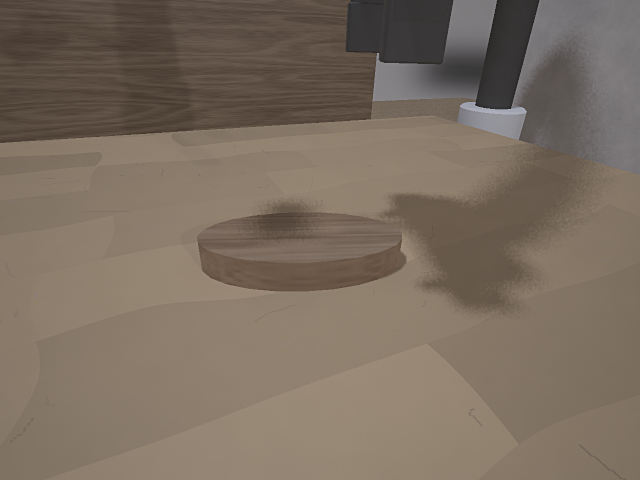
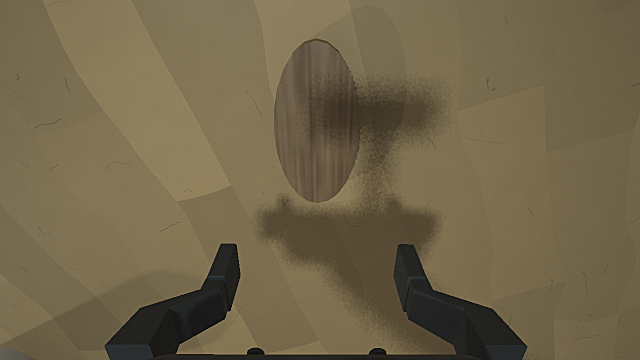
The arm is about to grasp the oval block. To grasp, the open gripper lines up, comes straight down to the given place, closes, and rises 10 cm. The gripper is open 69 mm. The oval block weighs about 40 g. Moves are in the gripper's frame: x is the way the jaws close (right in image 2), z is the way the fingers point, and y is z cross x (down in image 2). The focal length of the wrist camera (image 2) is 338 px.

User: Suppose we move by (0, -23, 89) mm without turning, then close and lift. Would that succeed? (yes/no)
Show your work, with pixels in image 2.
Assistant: Open fingertips: (263, 140) and (370, 141)
Their height above the table: 8 mm
Way in: clear.
The fingers overlap it by 8 mm from their tips.
Width at the pads: 51 mm
Once gripped, the pads press on it head-on.
Weight: about 40 g
Center of mass: (317, 127), 9 mm horizontally from the middle of where it's gripped
The pads can hold that.
Answer: yes
